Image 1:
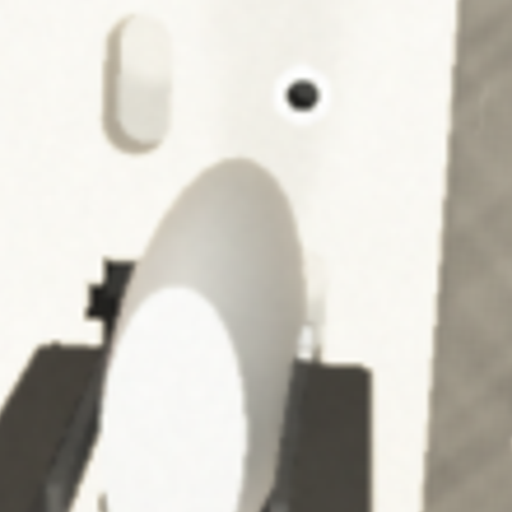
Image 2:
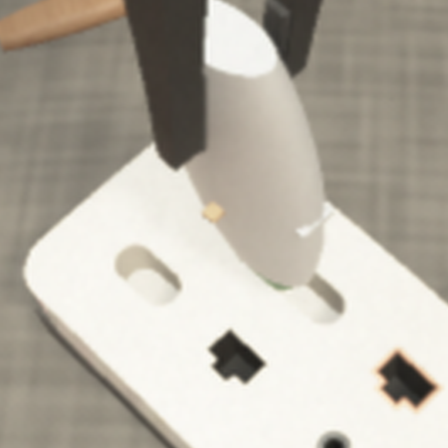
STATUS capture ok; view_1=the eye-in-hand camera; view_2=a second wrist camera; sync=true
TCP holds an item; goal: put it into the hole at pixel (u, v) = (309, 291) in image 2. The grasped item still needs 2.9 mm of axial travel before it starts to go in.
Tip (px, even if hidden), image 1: [259, 267]
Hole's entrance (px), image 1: [290, 315]
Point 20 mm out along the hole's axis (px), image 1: [279, 358]
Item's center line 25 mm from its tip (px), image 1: [240, 305]
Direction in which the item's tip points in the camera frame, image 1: [-0.01, -0.09, 1.00]
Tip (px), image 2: [272, 277]
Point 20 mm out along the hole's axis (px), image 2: [305, 247]
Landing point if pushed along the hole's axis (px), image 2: [273, 283]
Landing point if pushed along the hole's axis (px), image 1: [261, 262]
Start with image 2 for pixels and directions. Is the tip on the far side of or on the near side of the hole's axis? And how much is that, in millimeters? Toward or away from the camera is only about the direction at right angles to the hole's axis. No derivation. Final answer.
2.8 mm to the far side
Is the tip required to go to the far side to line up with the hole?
No
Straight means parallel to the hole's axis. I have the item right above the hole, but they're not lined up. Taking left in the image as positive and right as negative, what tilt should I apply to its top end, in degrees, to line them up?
-2°
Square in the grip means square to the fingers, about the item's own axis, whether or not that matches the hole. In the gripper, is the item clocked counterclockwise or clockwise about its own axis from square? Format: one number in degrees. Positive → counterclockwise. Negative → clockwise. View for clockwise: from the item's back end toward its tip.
0
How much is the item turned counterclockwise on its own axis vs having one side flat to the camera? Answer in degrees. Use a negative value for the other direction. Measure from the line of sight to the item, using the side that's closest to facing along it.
33
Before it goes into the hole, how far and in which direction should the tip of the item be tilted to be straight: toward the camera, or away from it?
2° away from the camera
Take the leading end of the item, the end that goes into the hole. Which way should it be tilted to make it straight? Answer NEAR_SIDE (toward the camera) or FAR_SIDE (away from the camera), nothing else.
FAR_SIDE
